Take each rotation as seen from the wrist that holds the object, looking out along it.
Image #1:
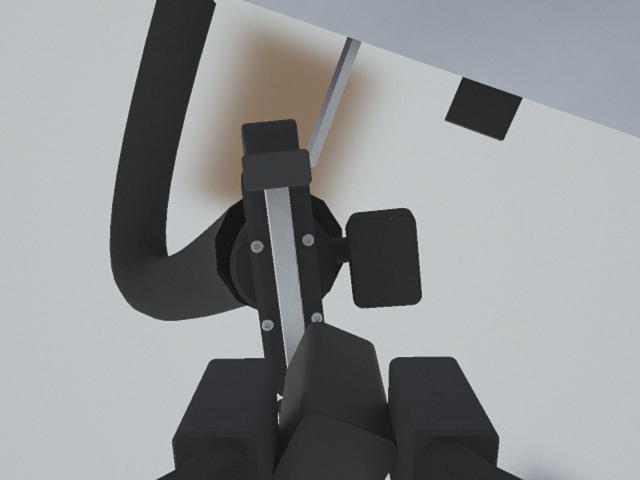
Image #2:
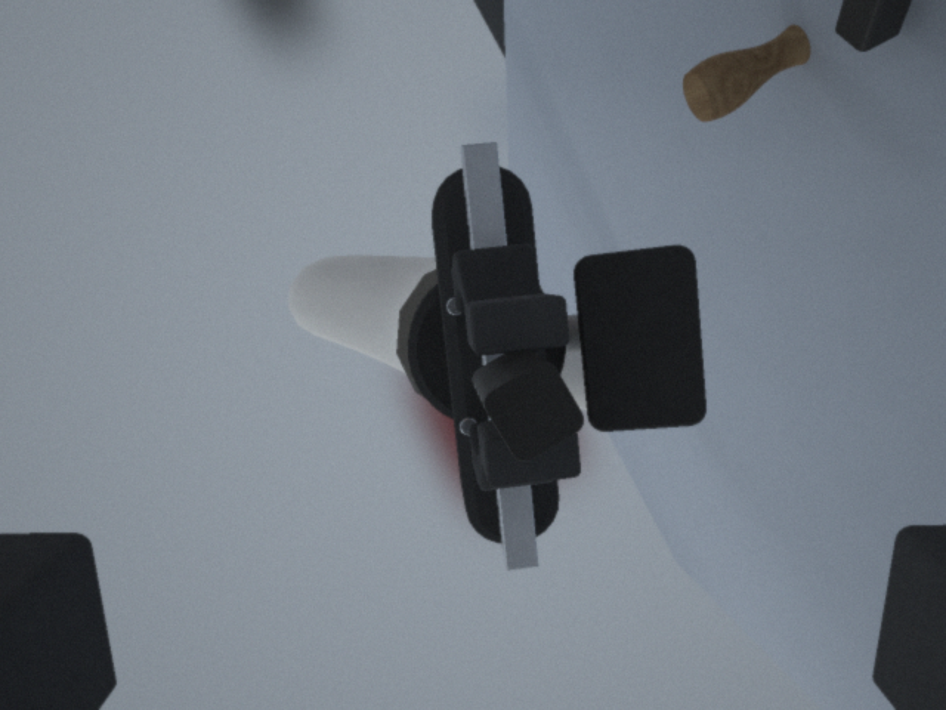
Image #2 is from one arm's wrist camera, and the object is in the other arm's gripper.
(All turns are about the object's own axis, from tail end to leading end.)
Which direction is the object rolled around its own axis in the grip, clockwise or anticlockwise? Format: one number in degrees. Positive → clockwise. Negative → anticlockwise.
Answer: 25

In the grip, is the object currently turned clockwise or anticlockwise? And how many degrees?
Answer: Clockwise, 25 deg

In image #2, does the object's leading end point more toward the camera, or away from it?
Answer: Toward
